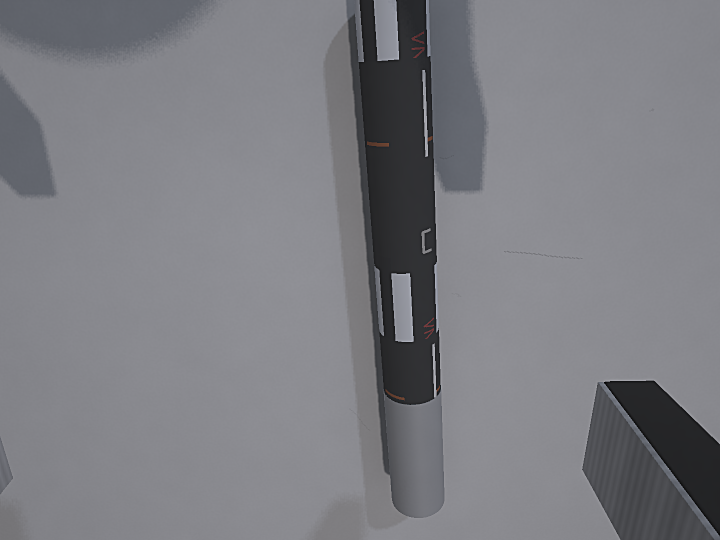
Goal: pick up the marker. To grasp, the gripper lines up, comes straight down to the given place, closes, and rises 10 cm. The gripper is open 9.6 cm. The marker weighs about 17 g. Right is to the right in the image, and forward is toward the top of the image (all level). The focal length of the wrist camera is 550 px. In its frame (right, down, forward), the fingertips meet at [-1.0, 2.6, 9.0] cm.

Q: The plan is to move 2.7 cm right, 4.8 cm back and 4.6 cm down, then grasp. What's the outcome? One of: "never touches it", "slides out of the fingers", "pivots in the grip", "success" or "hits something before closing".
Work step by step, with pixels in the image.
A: Open fingertips: [243, 469] and [593, 464]
Their height above the table: 2.0 cm
Way in: clear.
Between the pads: nothing. They close 0.3 cm short of it.
Answer: never touches it
